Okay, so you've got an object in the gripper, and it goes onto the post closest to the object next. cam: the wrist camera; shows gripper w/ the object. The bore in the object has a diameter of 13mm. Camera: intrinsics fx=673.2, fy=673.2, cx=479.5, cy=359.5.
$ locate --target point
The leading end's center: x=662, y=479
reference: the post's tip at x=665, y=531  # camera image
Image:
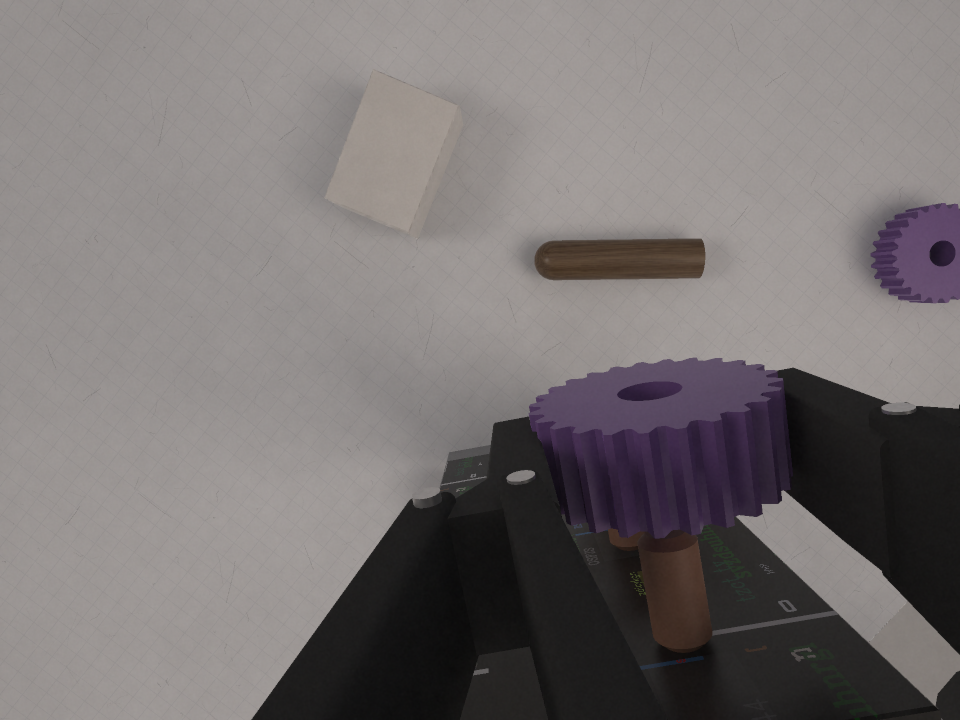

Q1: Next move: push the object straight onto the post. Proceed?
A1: Not yet. Swing the object's tail end 5 degrees away from the camera, pivoting on its leading end. Move the object 1 mm left and 3 mm toward the camera. Then slide it straight on.
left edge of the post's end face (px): x=645, y=532
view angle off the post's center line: 68 degrees
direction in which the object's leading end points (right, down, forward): [0.19, 0.96, 0.20]
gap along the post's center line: 10 mm
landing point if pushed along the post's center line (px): x=669, y=524
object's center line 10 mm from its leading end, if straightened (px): x=654, y=433
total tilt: 6 degrees
